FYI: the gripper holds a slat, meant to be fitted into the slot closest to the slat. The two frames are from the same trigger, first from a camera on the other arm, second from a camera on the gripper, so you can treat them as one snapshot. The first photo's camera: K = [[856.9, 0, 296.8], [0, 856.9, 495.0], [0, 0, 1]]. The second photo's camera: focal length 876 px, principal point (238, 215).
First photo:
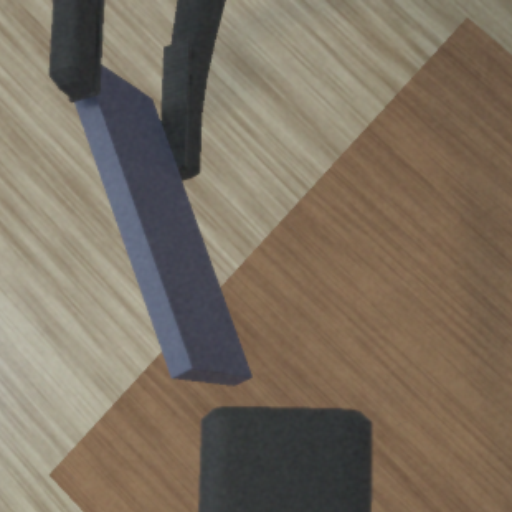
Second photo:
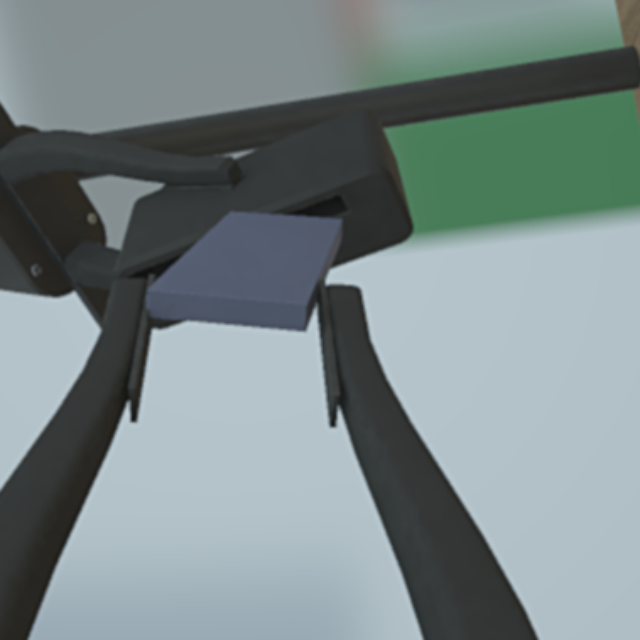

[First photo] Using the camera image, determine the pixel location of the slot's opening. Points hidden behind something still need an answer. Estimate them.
(257, 456)

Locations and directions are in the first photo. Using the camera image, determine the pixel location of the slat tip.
(214, 378)

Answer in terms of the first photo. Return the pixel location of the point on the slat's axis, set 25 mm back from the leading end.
(179, 279)

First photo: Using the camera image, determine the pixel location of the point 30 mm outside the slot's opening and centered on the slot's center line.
(260, 328)

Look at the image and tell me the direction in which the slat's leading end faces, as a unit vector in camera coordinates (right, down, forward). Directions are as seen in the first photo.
[0.34, 0.94, -0.07]

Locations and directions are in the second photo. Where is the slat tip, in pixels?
(285, 225)

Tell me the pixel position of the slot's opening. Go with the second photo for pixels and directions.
(295, 222)

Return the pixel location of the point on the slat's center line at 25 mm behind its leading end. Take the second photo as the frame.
(270, 246)

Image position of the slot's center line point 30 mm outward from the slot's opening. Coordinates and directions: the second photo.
(297, 280)

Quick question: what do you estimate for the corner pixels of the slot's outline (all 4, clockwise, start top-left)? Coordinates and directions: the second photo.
(243, 232), (340, 194), (348, 212), (251, 248)

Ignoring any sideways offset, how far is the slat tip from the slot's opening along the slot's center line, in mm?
18.3 mm

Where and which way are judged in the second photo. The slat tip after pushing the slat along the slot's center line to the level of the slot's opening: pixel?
(285, 192)

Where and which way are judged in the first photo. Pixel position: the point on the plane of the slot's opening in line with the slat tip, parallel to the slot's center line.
(212, 456)

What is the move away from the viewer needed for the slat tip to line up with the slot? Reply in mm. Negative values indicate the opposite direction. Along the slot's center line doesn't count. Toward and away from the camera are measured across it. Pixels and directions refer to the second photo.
10.1

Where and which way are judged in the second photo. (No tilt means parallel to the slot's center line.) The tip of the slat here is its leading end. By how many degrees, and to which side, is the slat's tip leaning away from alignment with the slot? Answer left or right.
8.4 degrees, right

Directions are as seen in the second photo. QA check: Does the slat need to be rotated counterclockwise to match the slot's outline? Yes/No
Yes

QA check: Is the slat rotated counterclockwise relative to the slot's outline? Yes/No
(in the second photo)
No

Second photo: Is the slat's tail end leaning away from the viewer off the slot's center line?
no
